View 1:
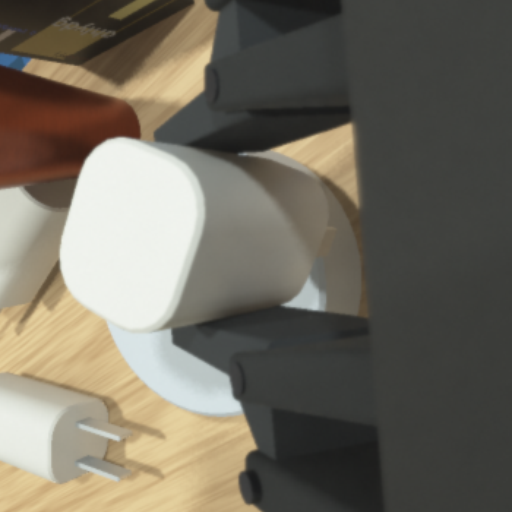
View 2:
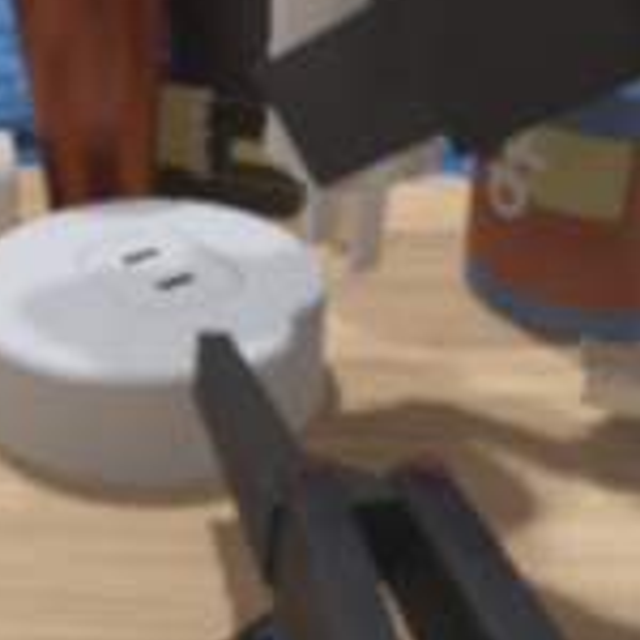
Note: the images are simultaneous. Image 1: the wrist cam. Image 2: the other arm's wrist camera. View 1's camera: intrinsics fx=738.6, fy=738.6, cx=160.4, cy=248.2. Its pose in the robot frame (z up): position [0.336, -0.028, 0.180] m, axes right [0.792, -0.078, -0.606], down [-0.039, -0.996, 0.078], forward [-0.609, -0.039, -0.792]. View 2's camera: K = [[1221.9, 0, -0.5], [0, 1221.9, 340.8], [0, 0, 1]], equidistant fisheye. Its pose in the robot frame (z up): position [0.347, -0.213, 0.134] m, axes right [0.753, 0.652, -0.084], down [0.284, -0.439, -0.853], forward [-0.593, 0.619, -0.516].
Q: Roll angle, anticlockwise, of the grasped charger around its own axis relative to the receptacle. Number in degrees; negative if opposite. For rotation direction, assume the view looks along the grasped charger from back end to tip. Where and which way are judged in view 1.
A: -1
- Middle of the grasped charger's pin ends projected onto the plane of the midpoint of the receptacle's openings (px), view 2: (339, 301)
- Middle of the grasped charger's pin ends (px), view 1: (304, 230)
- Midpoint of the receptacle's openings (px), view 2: (157, 268)
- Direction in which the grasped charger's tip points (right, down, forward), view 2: [0.03, 0.86, 0.50]
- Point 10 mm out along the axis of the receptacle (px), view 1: (174, 269)
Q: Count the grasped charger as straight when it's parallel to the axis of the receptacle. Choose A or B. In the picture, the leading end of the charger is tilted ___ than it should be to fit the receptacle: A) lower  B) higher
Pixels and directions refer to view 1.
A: A
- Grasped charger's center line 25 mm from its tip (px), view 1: (248, 231)
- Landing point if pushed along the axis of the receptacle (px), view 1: (322, 228)
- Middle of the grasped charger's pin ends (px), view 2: (342, 258)
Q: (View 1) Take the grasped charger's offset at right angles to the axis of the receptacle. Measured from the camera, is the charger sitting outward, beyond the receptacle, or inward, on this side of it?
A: Inward
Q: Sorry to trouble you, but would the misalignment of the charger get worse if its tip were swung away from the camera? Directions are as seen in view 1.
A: Yes
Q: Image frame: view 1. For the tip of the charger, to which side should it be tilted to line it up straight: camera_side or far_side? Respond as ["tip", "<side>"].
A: ["tip", "camera_side"]
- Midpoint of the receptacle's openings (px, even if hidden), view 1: (197, 265)
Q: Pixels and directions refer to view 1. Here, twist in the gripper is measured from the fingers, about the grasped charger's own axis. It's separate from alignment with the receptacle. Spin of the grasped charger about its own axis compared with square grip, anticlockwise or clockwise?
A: Clockwise
